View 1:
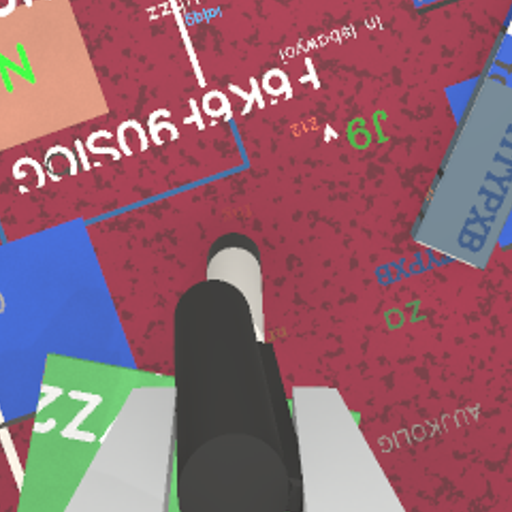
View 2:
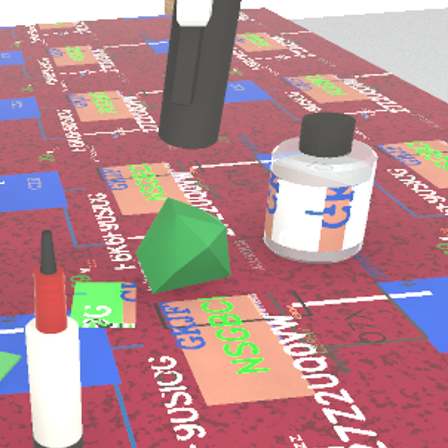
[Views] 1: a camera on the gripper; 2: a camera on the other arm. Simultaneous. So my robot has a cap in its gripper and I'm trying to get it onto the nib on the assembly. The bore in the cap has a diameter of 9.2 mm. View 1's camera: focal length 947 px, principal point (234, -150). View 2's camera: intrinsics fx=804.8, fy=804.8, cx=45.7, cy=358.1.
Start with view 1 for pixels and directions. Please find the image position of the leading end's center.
(212, 319)
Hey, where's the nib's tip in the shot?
(232, 423)
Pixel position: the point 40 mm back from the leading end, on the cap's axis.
(228, 448)
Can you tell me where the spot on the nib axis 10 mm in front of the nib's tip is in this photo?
(232, 458)
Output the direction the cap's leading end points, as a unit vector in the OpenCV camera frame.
[-0.07, 0.08, 0.99]
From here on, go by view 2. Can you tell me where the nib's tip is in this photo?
(46, 231)
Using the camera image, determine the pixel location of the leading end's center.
(187, 137)
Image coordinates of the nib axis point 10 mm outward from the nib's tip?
(44, 192)
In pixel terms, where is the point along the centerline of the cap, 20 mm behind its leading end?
(201, 44)
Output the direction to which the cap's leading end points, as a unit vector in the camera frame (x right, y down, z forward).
[-0.03, 0.78, 0.62]
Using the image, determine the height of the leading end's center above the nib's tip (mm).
23 mm
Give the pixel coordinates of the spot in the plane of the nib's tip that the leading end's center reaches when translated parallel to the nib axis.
(183, 233)
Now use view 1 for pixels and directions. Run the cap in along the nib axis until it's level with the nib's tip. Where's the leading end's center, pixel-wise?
(215, 257)
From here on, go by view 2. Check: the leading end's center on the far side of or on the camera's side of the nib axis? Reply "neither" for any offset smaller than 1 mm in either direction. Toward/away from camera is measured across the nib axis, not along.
camera's side
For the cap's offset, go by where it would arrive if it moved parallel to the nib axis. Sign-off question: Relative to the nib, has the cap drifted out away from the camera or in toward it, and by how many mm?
In toward the camera, 3 mm
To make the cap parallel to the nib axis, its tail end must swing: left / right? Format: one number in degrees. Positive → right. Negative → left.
-5
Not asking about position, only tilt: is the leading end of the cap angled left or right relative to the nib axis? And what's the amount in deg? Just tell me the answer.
left, 5 degrees
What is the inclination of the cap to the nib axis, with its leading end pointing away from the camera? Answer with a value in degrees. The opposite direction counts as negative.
5
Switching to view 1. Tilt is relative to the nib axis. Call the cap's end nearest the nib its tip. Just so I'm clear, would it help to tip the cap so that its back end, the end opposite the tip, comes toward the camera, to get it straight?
No
